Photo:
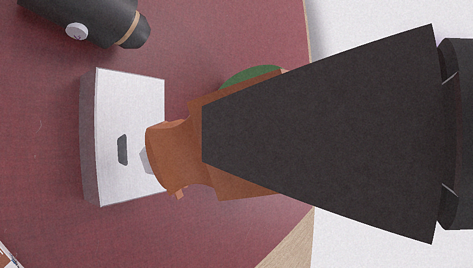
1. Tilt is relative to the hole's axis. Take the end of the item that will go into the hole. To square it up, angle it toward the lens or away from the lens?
Away from the lens
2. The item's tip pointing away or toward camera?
toward
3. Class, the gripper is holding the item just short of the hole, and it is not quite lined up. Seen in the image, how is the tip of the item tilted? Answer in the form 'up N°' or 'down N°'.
down 12°
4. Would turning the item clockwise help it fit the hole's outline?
Yes.
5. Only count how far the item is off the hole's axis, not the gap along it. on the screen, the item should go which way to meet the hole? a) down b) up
b
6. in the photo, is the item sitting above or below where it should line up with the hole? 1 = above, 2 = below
2
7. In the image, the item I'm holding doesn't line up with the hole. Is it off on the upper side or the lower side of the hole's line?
lower
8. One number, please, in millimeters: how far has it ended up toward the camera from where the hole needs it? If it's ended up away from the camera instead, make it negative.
-5.1 mm
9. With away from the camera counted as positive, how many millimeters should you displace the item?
-5.1 mm
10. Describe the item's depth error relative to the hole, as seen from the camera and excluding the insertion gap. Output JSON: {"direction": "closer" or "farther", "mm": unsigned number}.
{"direction": "farther", "mm": 5.1}
